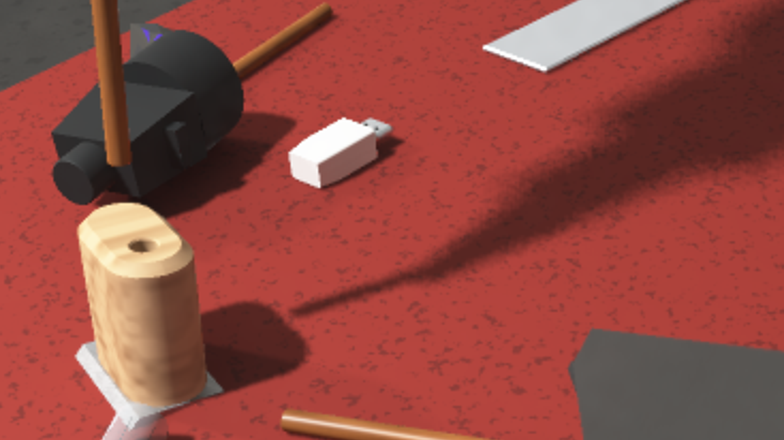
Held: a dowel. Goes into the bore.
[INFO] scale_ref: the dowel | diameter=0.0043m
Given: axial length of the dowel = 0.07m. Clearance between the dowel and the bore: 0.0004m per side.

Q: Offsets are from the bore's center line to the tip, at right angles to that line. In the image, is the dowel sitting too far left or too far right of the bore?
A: Left

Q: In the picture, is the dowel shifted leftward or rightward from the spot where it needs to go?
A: It's shifted leftward.

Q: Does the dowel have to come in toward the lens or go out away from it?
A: in

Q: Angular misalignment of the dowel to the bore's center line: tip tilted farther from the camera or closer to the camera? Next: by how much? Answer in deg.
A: Closer, 1°
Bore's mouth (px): (143, 244)
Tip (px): (119, 161)
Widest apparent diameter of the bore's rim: 28 px
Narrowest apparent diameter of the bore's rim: 13 px
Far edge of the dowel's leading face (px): (119, 157)
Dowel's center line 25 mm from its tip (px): (106, 21)
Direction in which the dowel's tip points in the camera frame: [-0.04, 0.79, 0.61]
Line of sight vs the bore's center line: 62°
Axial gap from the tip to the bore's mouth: 0.0120 m
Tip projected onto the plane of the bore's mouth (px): (128, 222)
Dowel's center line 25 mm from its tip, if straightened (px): (100, 22)
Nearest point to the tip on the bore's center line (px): (135, 183)
